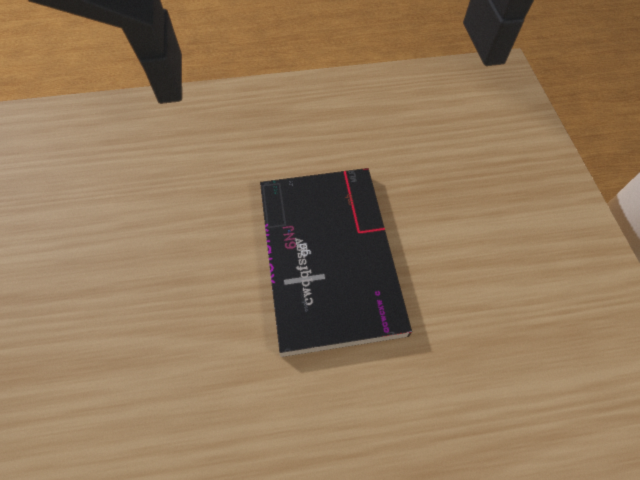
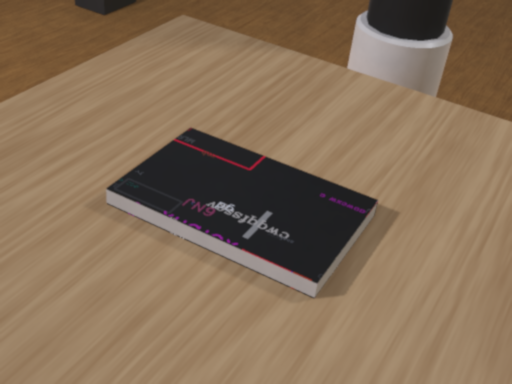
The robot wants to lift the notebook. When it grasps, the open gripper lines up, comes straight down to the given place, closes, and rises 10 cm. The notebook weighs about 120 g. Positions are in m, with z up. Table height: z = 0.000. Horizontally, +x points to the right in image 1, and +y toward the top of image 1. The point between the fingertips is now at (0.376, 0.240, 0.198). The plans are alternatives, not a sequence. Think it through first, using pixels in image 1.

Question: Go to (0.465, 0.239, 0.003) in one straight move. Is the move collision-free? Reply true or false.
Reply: Path of the gripper's tip: (331, 59) to (449, 290)
Height above the table: 0.198 m to 0.003 m
After 0.205 m, a finger hits the notebook at (375, 281).
Answer: false

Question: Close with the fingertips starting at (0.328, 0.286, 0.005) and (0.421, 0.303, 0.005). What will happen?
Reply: Open fingertips: (261, 231) and (382, 213)
Their height above the table: 0.005 m
Way in: clear.
The fingers overlap it by 0.007 m from their tips.
Width at the pads: 0.088 m
Once gripped, the pads press on it head-on.
Weight: about 120 g
Center of mass: (328, 253), 0.027 m horizontally from the middle of where it's gripped
The pads can hold that.
Answer: It's held firmly, and lifts cleanly.
